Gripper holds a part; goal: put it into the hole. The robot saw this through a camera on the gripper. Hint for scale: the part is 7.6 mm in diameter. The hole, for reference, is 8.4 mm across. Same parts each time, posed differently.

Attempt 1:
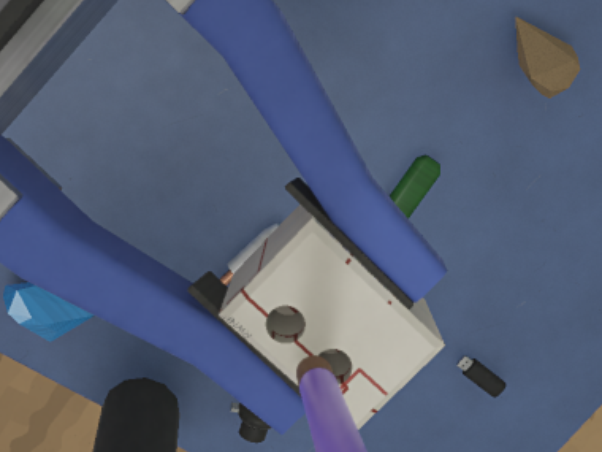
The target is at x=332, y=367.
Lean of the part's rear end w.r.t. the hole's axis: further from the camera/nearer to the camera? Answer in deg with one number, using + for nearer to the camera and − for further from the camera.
+6
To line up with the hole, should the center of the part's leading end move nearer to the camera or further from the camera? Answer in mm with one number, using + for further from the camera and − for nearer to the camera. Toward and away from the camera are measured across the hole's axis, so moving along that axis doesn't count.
+0.2
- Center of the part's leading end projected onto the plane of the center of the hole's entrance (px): x=313, y=367

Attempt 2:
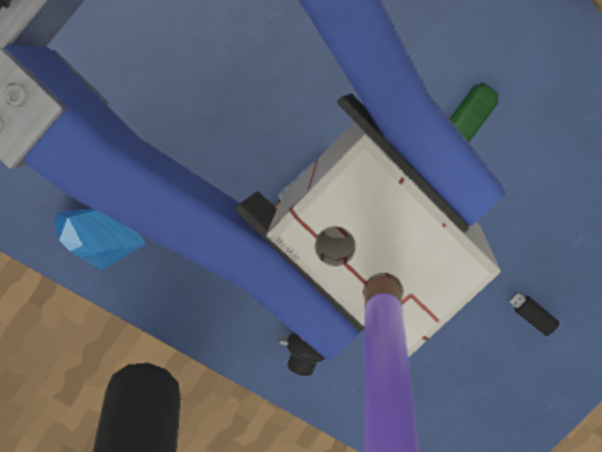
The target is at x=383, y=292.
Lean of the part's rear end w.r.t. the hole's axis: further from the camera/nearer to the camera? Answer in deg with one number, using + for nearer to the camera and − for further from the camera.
0
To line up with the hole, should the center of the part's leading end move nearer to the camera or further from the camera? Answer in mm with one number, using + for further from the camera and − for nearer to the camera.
+0.1
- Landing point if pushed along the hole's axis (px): x=382, y=291

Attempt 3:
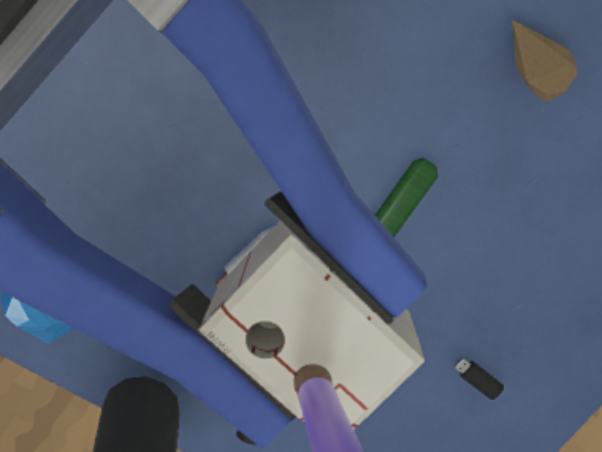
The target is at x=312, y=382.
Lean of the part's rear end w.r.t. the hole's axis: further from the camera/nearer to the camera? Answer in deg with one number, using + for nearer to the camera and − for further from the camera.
+7
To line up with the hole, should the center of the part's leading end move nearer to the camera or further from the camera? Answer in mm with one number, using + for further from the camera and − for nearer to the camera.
+1.3
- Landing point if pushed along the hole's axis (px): x=312, y=376

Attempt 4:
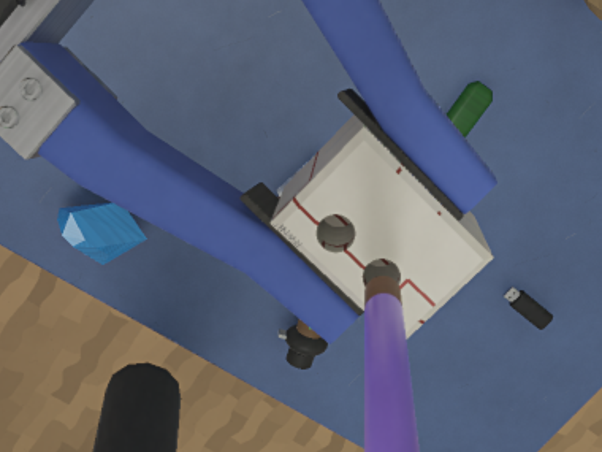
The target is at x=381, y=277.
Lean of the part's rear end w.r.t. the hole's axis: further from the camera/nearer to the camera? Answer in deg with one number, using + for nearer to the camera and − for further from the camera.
0
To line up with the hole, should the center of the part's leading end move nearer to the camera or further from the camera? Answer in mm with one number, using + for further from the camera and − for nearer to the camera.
0.0
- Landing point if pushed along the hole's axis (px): x=381, y=277

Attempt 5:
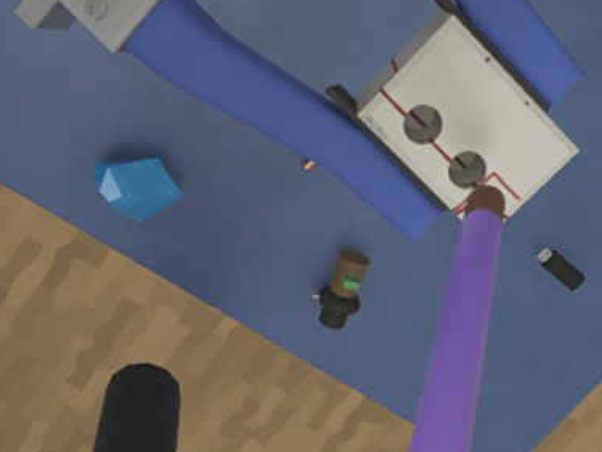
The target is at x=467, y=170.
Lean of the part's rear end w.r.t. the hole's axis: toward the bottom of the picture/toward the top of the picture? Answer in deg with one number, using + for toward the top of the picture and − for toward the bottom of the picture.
-11
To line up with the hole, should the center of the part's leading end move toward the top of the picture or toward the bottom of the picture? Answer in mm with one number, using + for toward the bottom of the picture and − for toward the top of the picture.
-1.9
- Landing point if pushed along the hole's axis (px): x=474, y=178

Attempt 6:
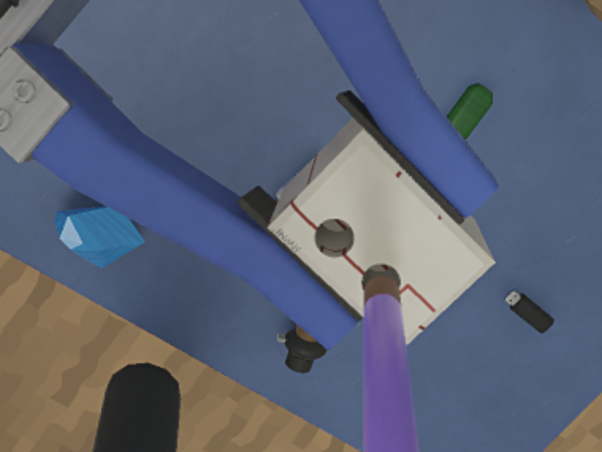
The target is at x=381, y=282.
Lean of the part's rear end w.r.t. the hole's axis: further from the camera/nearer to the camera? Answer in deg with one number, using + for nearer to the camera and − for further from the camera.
0
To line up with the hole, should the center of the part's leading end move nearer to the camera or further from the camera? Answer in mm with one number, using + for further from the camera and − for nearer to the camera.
-0.1
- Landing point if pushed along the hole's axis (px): x=381, y=283

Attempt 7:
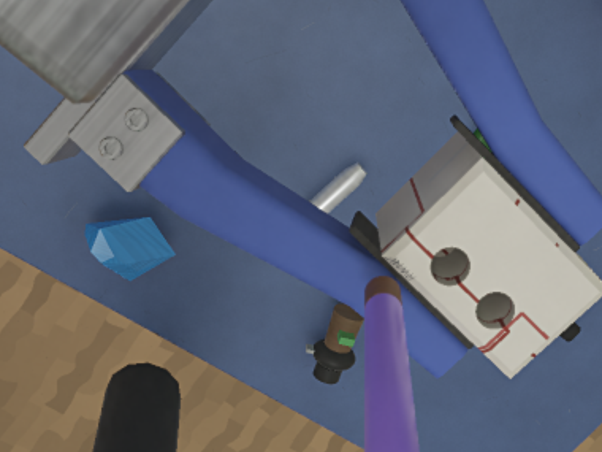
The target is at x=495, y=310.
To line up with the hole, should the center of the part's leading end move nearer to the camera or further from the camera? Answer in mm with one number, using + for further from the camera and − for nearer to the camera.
+12.0
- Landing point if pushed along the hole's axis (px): x=382, y=289

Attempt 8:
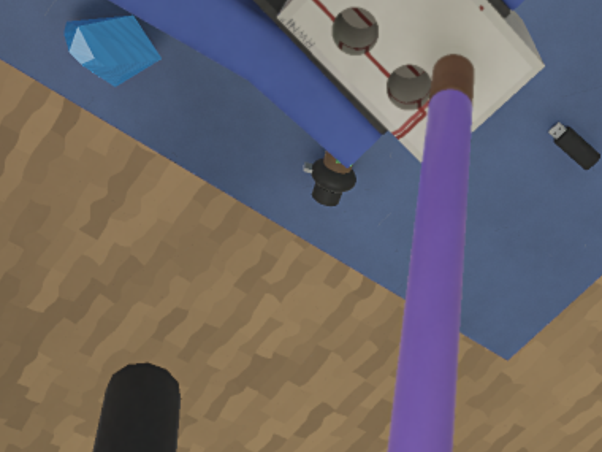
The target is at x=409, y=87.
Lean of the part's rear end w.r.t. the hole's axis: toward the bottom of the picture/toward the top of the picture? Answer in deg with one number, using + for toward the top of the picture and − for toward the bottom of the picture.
-16
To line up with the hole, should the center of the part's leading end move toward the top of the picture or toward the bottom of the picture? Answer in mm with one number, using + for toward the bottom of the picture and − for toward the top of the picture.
+3.4
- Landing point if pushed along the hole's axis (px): x=453, y=69
